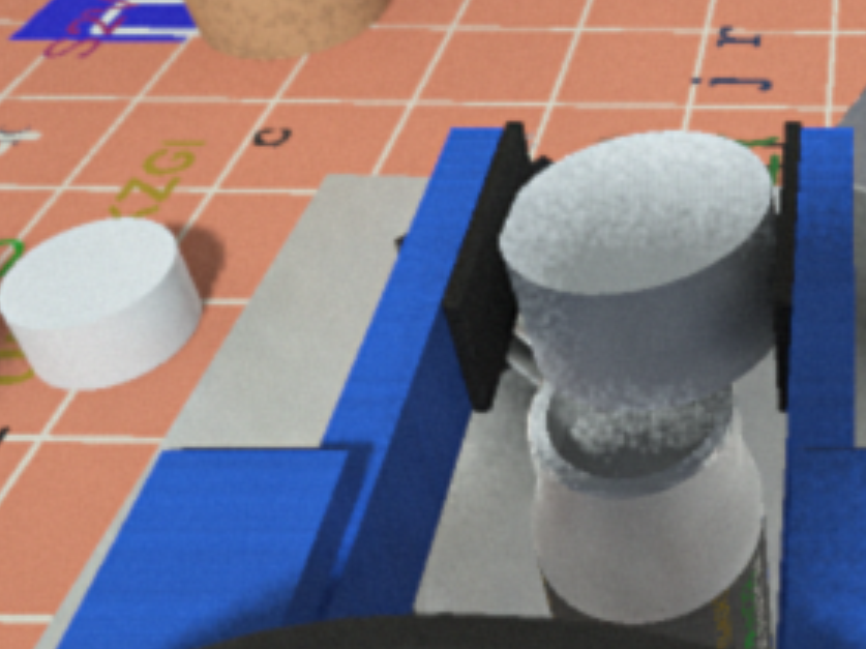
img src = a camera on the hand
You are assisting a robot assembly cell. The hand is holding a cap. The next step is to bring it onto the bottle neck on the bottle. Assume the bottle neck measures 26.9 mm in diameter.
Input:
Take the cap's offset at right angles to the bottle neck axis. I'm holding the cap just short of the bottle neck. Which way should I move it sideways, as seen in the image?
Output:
Left.

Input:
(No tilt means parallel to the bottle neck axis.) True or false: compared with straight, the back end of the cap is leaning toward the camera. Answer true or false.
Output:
false

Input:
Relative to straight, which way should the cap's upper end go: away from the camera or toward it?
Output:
Its upper end should go toward the camera.

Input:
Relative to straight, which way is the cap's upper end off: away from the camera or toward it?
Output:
Its upper end is off away from the camera.

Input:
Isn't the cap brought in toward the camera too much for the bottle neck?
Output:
No

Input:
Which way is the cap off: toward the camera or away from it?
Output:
Away from the camera, 3.5 mm.

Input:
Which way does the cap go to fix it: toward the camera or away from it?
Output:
Toward the camera, 3.5 mm.

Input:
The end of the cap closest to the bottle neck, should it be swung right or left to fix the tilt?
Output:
It should be swung left.

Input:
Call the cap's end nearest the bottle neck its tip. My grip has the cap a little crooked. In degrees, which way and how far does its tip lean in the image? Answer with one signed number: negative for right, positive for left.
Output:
-5°

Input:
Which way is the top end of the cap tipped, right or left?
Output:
It's tipped left.
